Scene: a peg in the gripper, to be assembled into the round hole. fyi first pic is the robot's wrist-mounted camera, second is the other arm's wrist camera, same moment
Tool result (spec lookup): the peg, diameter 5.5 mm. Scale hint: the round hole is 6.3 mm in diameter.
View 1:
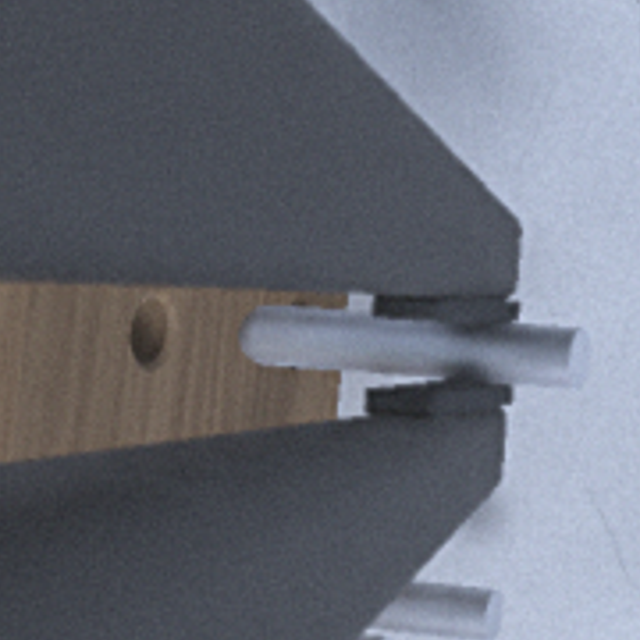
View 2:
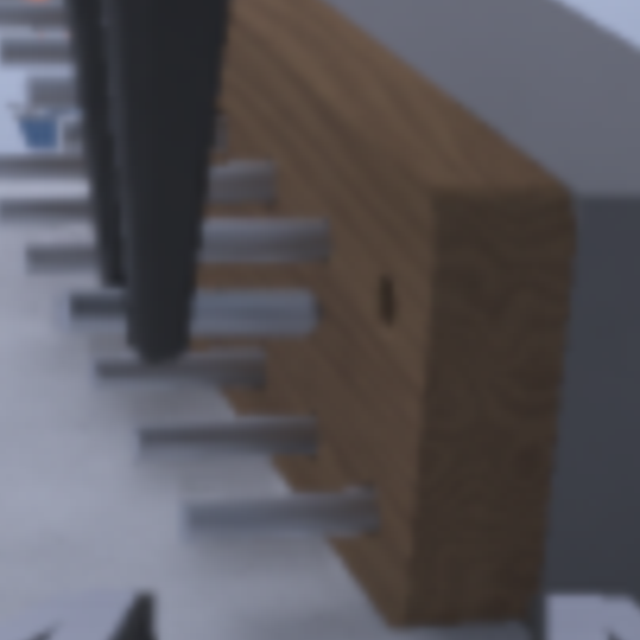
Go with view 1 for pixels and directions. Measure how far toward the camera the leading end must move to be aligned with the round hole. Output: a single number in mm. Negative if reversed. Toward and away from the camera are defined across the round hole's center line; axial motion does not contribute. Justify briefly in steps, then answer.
View 1: leading end at [243, 332], round hole at [154, 331]
View 2: leading end at [321, 313], round hole at [385, 305]
Let g be the gap along the axis, d the offset away from view 1's camera, and s the offset downward in view 1
s ≈ -0.5 mm
In view 1 it looks 7.6 mm out along the axis: 0.85 g + 0.52 d = 7.6
In view 2 it looks 0.8 mm across the axis (down is positive): 0.94 d - 0.35 s = 0.8
Solving: g = 8.5 mm, d = 0.7 mm
Answer: 0.7
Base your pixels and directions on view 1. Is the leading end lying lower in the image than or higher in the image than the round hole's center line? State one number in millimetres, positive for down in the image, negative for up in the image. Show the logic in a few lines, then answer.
Leading end at [243, 332], round hole at [154, 331]
Gap along the axis ≈ 8.5 mm
Pushed straight in, it lands at [158, 326]
Its miss has a component of 6.0 px up in the image
Scale that way ≈ 10.87 px/mm
Offset = 6.0 / 10.87 = 0.6 mm
Answer: -0.6
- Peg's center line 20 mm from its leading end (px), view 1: [445, 348]
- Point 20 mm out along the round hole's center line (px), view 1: [357, 347]
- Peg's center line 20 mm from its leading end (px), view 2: [166, 311]
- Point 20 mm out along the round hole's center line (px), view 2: [231, 309]
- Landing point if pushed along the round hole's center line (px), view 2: [386, 311]
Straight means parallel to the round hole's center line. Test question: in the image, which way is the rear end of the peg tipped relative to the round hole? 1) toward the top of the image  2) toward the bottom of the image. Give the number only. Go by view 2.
1
